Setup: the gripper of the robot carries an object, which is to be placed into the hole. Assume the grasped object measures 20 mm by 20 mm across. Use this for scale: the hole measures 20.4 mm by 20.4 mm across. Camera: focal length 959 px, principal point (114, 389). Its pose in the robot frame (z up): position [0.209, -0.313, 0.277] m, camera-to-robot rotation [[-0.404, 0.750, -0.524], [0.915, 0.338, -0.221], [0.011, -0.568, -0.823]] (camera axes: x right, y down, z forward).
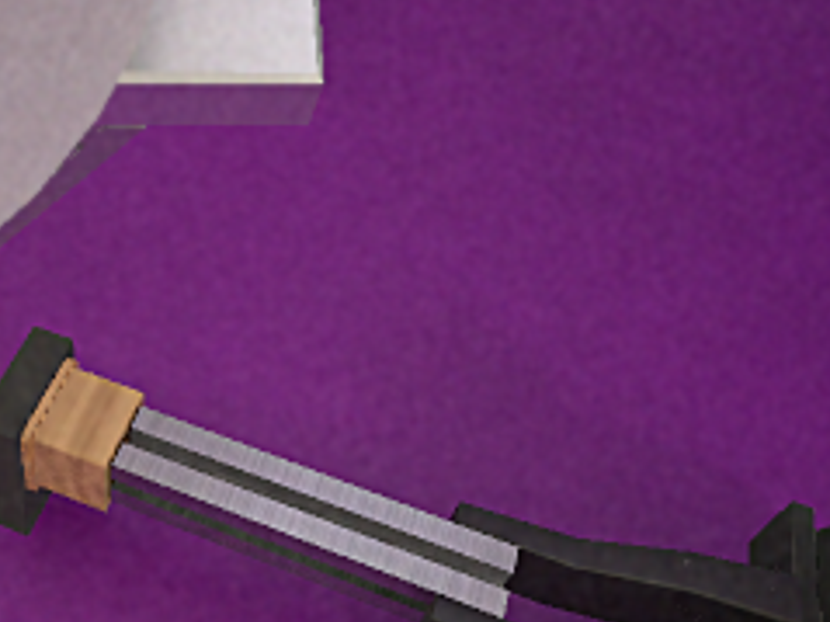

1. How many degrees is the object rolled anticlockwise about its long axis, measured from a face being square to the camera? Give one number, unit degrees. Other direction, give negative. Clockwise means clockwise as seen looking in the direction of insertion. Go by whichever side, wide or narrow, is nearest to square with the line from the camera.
-29

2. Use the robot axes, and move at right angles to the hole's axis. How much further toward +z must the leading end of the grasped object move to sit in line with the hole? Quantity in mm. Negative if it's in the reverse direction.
-1.9

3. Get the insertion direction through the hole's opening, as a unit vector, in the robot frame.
[0.00, -1.00, 0.00]

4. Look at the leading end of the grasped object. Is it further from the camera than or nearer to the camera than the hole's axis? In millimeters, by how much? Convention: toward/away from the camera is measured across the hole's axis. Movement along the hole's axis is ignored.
Unclear from this view: probably between 11.0 mm nearer and 11.0 mm further. A closer look or another angle would help.

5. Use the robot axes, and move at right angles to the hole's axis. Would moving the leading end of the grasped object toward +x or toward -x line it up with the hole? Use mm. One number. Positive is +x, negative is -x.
-1.1

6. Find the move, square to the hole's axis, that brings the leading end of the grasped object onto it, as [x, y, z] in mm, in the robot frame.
[-1.1, 0.0, -1.9]

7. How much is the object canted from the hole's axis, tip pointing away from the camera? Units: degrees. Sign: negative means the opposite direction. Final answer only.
0
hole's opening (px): (124, 453)
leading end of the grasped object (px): (126, 454)
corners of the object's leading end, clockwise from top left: (142, 406), (139, 444), (111, 501), (112, 464)
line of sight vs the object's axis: 80°
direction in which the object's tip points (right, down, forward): [-0.91, -0.34, 0.22]
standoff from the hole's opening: 1.1 mm
